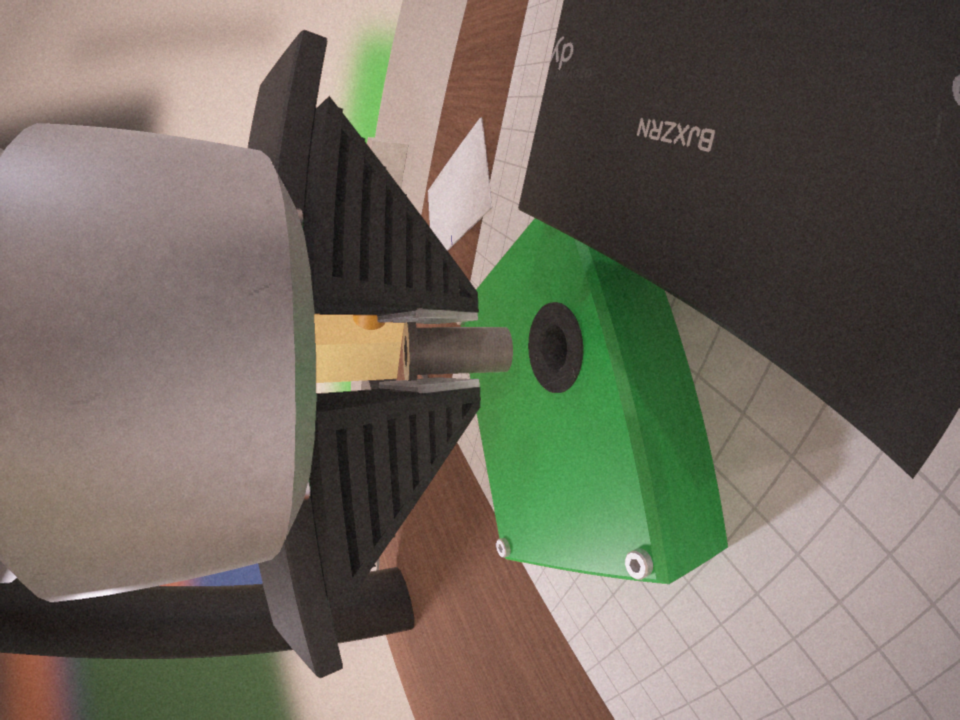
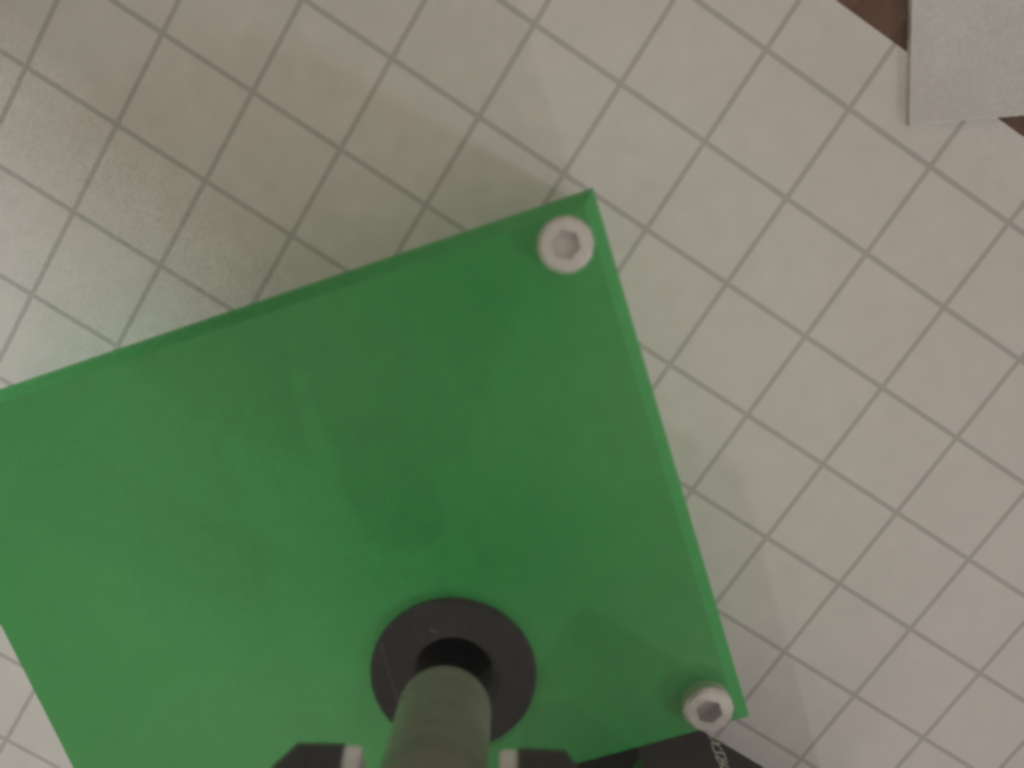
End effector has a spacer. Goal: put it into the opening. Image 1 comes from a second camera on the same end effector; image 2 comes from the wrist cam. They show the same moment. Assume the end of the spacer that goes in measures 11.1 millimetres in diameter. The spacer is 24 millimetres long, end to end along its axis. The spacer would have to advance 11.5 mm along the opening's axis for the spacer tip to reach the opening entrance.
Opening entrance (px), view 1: (551, 347)
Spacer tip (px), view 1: (505, 349)
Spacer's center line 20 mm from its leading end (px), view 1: (424, 351)
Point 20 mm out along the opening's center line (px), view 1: (479, 350)
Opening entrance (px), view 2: (452, 678)
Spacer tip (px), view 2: (444, 711)
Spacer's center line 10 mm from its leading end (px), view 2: (436, 760)
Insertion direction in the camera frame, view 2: [0.02, -0.19, 0.98]
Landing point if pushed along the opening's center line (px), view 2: (453, 655)
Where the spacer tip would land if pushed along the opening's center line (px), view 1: (543, 347)

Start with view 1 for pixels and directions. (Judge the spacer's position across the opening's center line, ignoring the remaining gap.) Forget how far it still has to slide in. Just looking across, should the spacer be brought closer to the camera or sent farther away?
closer

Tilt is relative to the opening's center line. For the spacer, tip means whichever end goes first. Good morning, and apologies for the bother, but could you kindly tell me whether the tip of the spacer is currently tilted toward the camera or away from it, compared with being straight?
Toward

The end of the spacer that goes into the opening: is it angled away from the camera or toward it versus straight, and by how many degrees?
Toward the camera, 9°

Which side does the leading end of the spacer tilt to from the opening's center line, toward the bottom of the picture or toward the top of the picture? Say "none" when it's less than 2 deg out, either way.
none

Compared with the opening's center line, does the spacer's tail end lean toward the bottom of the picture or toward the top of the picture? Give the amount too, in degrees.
Up, 1 deg
